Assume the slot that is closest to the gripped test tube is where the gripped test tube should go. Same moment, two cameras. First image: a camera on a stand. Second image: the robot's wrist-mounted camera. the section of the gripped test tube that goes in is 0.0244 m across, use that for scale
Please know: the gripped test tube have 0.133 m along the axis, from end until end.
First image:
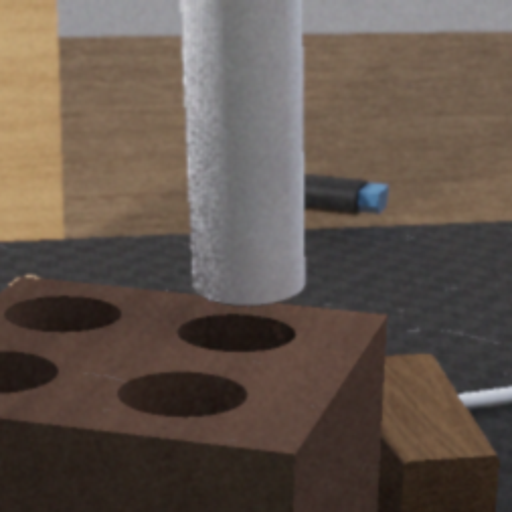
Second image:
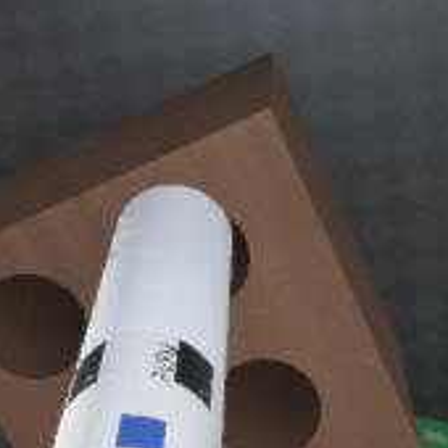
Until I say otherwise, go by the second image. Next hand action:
Tilt the gripped test tube's rear end 2° left and 5° towards the camera, pivoting on its tip. Move the gripped test tube 4.5 mm right and 6.4 mm away from the camera. Then push it straight in.
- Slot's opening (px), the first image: (236, 332)
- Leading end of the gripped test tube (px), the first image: (248, 287)
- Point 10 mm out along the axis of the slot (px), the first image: (237, 288)
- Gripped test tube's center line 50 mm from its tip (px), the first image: (243, 59)
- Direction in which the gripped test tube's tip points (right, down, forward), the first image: [0.00, 0.86, 0.52]
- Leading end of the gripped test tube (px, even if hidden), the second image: (173, 238)
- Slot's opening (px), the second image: (190, 259)
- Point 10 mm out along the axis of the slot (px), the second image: (186, 275)
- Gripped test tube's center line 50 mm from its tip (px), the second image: (155, 351)
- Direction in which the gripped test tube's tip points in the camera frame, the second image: [0.08, -0.48, 0.88]
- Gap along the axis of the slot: 7.9 mm
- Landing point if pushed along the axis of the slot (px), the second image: (176, 227)
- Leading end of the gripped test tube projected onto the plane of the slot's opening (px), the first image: (248, 322)
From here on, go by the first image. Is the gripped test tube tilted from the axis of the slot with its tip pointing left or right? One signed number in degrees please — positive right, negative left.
2
